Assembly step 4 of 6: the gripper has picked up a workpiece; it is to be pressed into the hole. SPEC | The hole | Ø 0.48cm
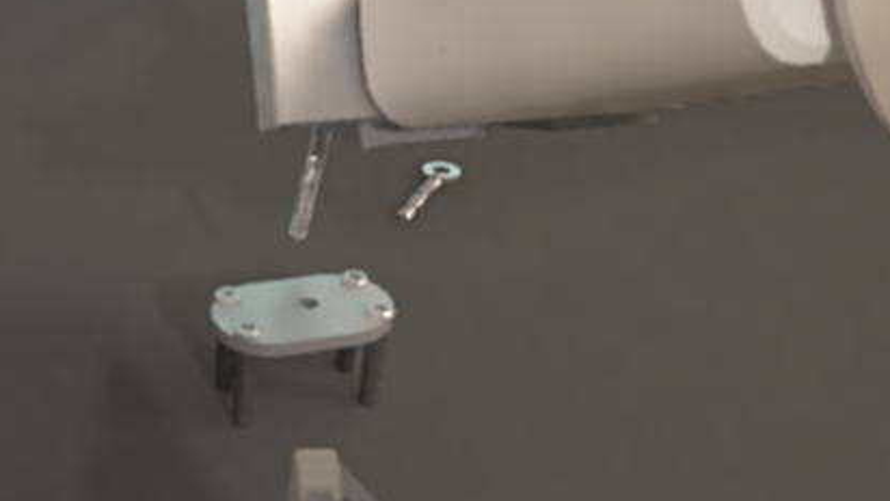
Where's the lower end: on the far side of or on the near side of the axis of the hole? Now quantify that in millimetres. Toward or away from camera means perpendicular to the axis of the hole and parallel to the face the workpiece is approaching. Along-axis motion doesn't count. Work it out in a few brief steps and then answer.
Lower end at (297, 235), hole at (308, 302)
Gap along the axis ≈ 7.4 mm
Pushed straight in, it lands at (295, 262)
Its miss has a component of 39.4 px to the far side
Scale that way ≈ 2.12 px/mm
Offset = 39.4 / 2.12 = 18.6 mm
Final answer: Far side, 18.6 mm
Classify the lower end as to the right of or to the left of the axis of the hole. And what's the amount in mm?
Left, 4.0 mm
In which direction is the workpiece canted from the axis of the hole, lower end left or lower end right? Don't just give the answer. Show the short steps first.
Lower end at (297, 235)
20 mm back along its center line: (315, 160)
If it were straight, that would be at (303, 158)
The difference has a component of 12.2 px right
At about 4.37 px/mm, that's 12.2 / 4.37 = 2.8 mm
Its top leans asin(2.8 / 20) = 8° that way, so its lower end points left
Final answer: Left
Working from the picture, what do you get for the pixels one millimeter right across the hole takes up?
4.4
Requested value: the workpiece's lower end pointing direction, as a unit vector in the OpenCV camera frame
[-0.16, 0.81, 0.56]
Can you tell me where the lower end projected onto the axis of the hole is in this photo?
(311, 274)
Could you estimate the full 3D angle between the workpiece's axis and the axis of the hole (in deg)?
8°
